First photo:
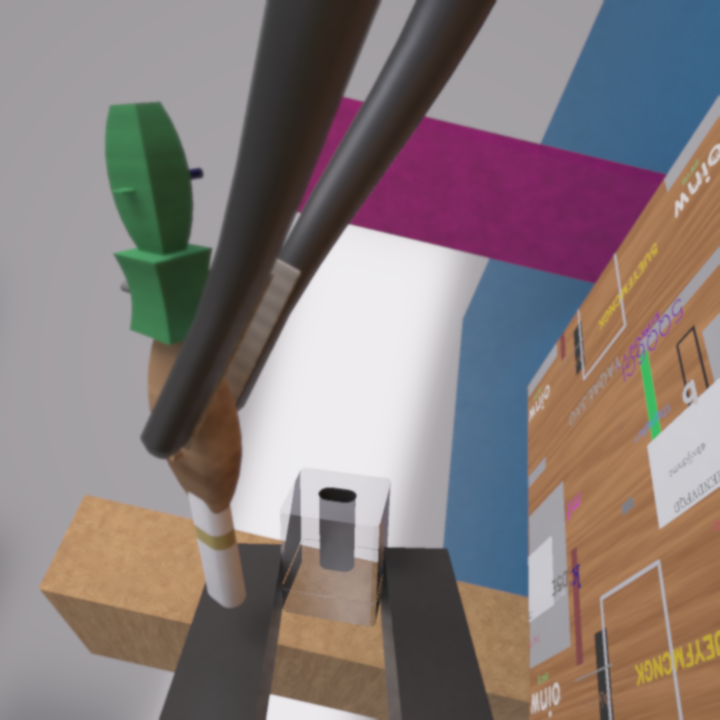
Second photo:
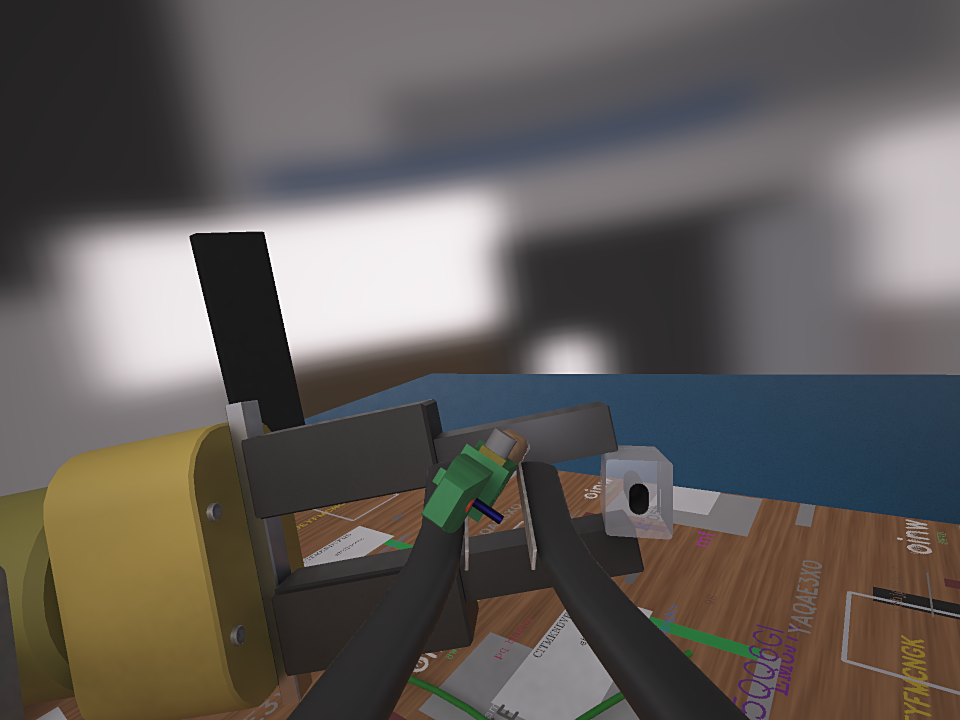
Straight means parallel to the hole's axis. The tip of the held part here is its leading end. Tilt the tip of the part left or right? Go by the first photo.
Left
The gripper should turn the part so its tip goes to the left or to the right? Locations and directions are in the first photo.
So the tip goes to the left.
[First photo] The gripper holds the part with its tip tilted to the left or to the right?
The tip is tilted to the right.
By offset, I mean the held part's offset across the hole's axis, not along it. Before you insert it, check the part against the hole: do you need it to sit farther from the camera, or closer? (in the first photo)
Farther
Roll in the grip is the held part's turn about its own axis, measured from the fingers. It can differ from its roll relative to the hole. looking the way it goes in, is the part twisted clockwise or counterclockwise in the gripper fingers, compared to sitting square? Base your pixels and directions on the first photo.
clockwise
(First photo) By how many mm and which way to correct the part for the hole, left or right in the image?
20 mm right
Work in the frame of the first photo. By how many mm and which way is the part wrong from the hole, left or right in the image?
20 mm left
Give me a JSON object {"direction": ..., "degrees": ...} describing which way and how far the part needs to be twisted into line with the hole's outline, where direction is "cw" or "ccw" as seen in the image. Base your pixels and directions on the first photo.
{"direction": "ccw", "degrees": 30.4}
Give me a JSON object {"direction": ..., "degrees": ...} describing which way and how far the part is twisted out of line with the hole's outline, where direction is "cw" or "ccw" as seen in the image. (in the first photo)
{"direction": "cw", "degrees": 30.4}
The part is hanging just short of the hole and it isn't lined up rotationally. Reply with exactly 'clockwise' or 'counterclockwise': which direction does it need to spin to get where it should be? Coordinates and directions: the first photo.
counterclockwise
